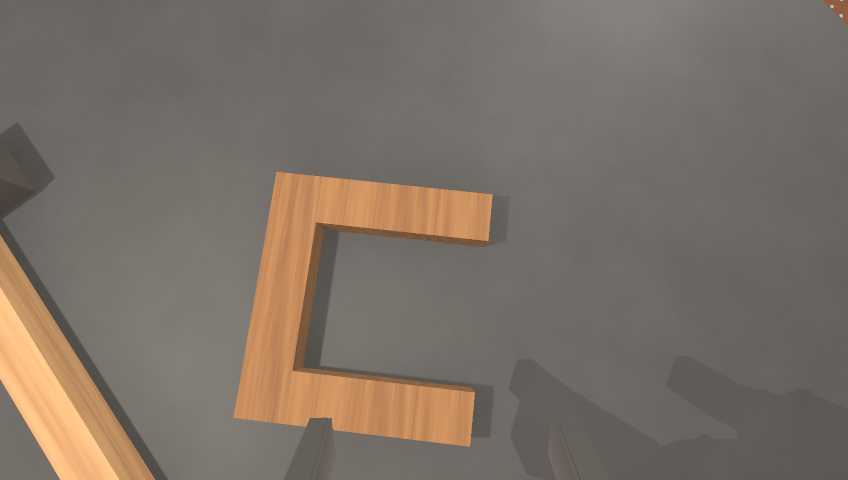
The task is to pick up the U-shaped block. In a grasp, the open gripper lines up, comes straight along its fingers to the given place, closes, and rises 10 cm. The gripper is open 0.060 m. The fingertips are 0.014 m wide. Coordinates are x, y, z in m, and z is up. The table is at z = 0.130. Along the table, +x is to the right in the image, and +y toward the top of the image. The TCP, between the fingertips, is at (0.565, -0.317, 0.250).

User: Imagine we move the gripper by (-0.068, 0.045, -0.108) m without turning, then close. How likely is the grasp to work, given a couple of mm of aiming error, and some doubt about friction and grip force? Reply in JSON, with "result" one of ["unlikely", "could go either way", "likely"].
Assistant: {"result": "likely"}
